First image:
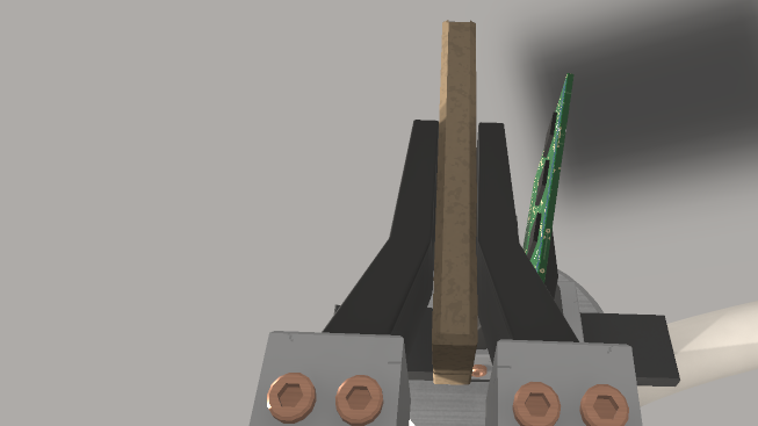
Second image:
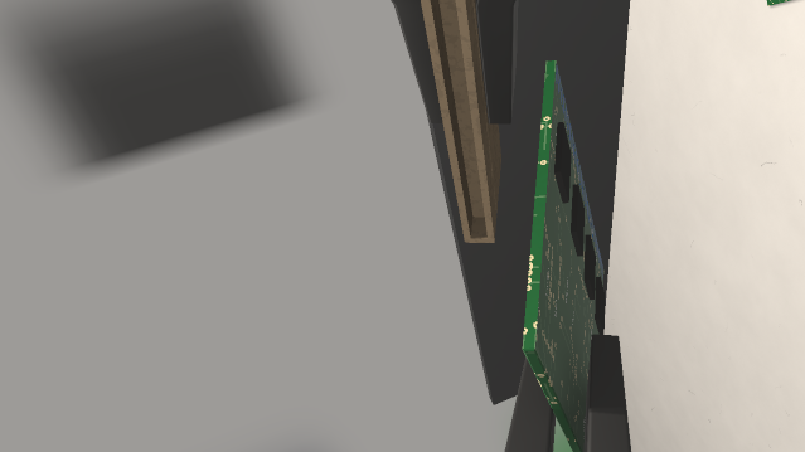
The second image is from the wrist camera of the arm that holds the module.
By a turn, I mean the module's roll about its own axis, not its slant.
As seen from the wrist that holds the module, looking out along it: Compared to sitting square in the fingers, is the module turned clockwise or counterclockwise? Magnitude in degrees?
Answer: 11° counterclockwise
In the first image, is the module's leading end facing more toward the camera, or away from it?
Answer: toward
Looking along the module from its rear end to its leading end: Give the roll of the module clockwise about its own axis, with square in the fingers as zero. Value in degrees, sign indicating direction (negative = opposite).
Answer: -11
